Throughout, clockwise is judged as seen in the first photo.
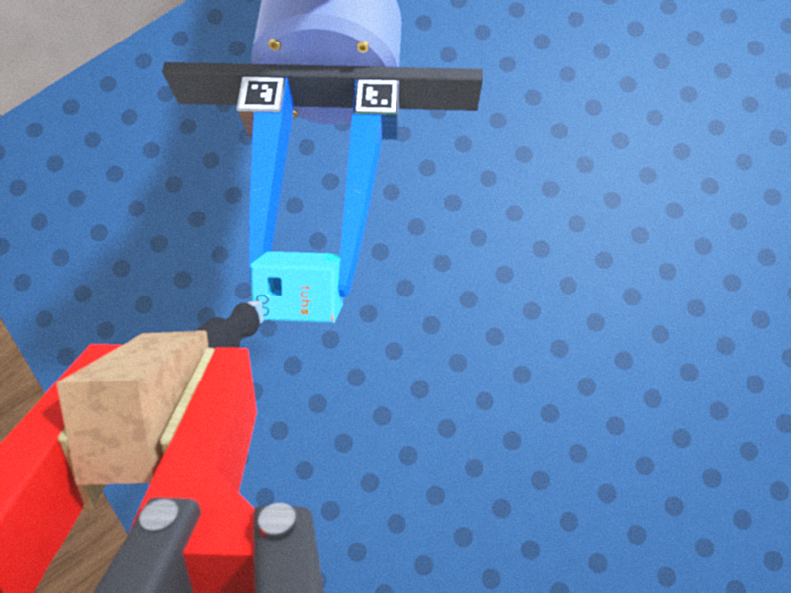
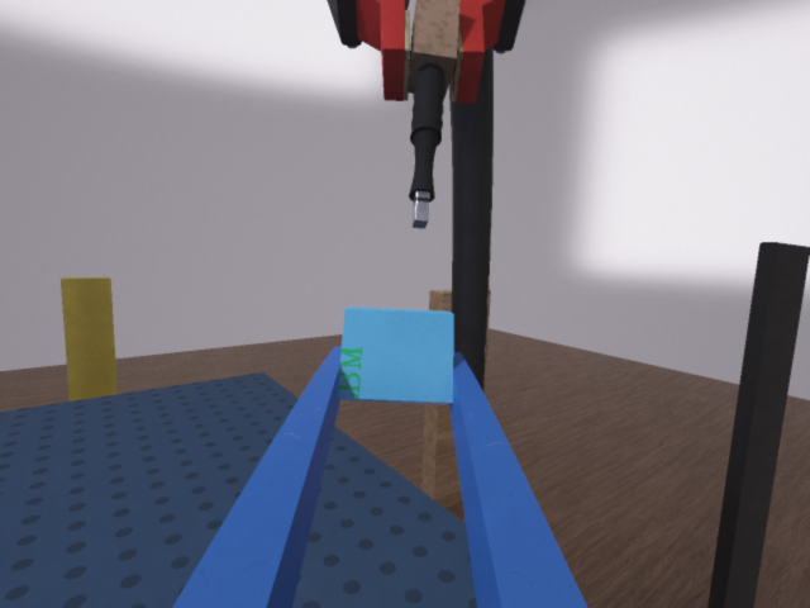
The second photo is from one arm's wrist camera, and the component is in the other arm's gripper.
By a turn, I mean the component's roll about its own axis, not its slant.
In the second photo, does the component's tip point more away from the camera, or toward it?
toward
